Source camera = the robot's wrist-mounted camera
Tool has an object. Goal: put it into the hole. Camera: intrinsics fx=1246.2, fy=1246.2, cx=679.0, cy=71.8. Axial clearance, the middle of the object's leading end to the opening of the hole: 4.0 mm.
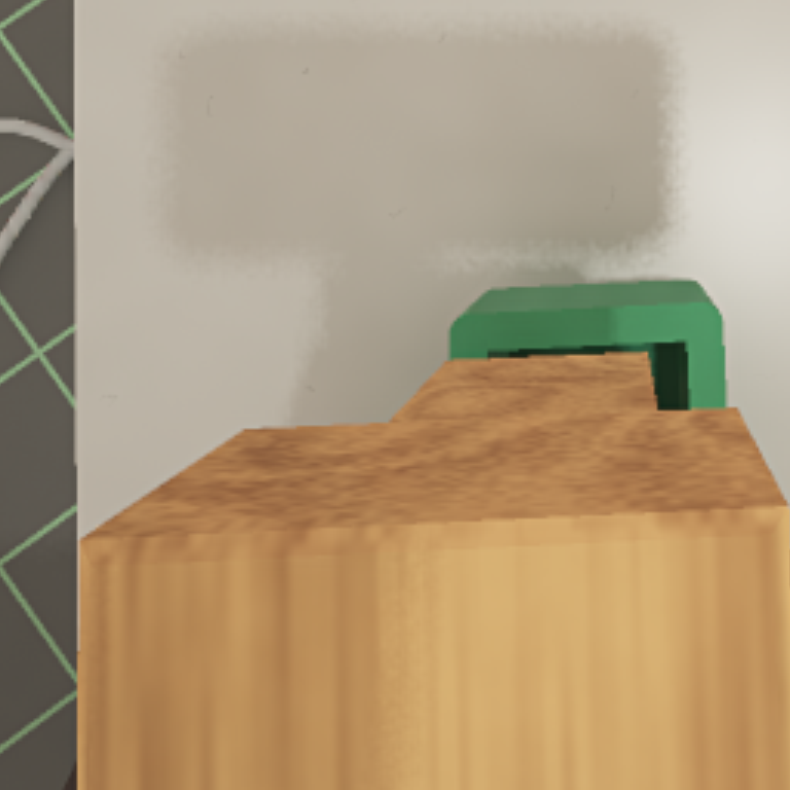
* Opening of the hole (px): [591, 447]
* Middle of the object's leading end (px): [549, 458]
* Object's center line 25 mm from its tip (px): [536, 515]
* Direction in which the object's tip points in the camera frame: [-0.05, 0.09, 1.00]
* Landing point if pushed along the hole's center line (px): [551, 451]
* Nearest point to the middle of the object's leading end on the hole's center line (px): [590, 455]
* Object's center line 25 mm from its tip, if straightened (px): [536, 517]

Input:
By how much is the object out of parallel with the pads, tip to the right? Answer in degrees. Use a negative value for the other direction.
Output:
0

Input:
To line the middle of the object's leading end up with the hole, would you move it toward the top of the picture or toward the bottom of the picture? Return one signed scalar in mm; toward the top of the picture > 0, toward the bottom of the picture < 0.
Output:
+0.4
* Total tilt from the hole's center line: 1°
